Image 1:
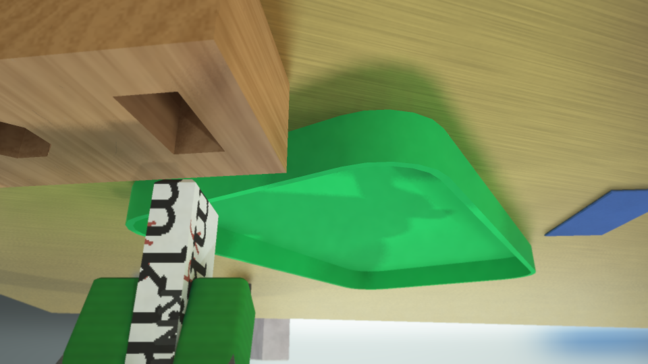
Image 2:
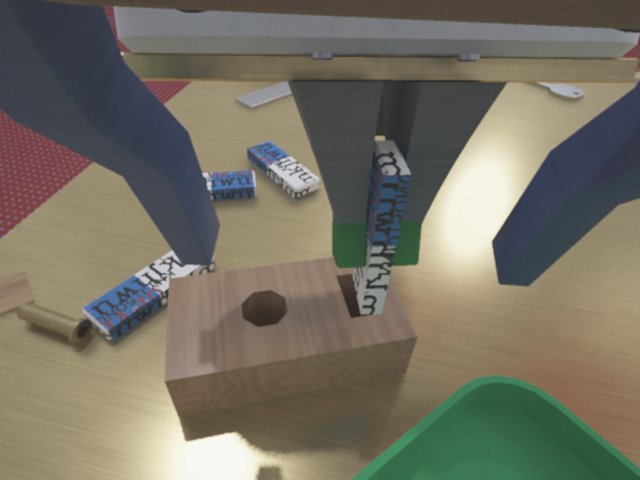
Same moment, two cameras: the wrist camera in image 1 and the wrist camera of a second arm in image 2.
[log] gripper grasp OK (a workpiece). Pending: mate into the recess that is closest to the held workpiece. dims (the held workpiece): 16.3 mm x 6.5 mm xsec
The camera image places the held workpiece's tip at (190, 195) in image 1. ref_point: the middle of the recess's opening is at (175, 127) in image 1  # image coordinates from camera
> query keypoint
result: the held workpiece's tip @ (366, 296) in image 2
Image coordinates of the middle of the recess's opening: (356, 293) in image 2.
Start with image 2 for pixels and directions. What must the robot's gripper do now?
Twist the workpiece 8 deg counterclockwise, as seen from its back end. Shift the workpiece 3.4 mm left and 8.4 mm away from the camera. Then slide it straight in.
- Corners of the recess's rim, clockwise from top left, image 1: (112, 96), (177, 91), (225, 151), (173, 154)
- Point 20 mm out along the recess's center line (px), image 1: (158, 245)
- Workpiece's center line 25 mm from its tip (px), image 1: (171, 345)
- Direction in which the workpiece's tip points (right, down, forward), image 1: [-0.01, -0.92, 0.40]
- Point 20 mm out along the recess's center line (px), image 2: (362, 252)
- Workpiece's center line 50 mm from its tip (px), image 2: (389, 160)
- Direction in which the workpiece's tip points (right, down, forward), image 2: [-0.04, 0.77, 0.64]
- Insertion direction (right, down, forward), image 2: [-0.04, 0.75, 0.66]
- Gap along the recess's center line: 8.8 mm
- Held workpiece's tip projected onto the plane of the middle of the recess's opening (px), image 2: (363, 314)
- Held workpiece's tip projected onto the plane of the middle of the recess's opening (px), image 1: (195, 151)
